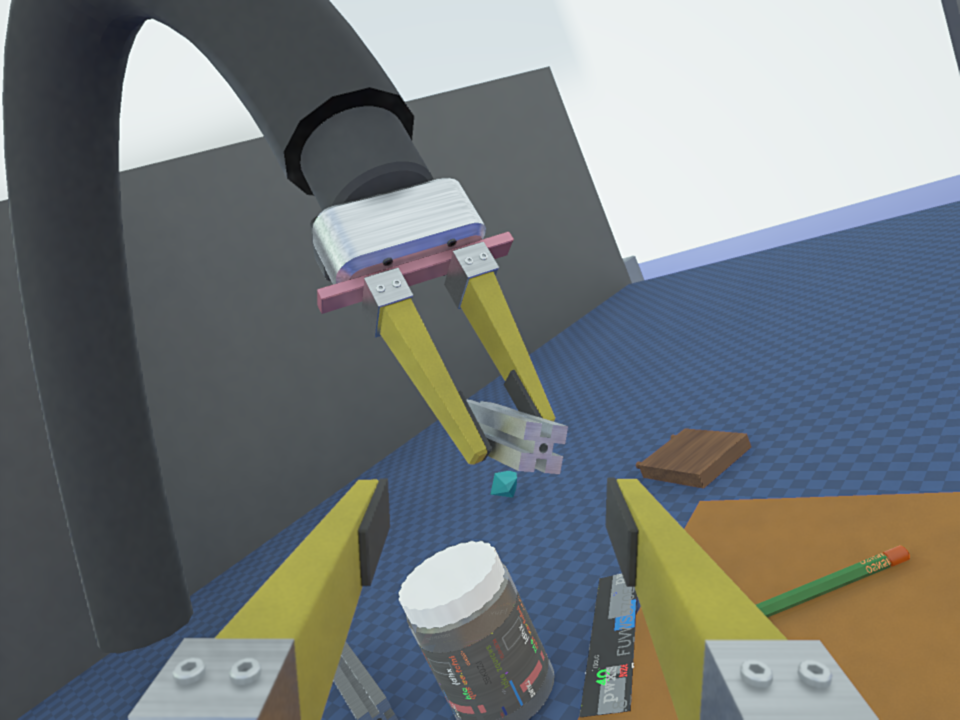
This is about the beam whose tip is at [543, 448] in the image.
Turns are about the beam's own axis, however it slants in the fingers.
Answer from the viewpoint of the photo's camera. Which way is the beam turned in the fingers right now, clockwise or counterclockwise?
clockwise
